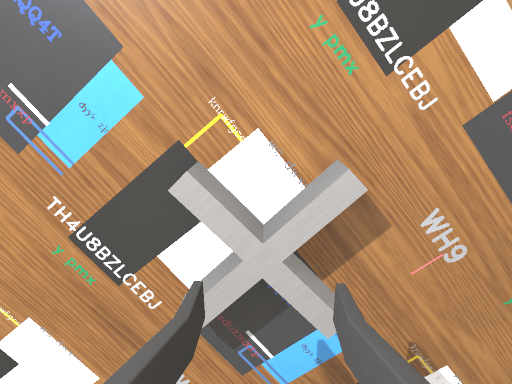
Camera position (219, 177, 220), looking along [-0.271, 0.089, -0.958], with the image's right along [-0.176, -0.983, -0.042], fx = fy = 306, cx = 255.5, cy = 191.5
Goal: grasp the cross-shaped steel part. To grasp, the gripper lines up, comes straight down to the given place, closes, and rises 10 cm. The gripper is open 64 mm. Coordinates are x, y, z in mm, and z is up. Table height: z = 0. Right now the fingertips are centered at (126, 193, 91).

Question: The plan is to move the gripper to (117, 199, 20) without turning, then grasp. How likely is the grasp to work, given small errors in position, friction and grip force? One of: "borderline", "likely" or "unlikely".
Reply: likely

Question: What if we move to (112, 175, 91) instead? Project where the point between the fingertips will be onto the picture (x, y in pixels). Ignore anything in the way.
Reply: (308, 319)

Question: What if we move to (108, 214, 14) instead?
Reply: (245, 261)
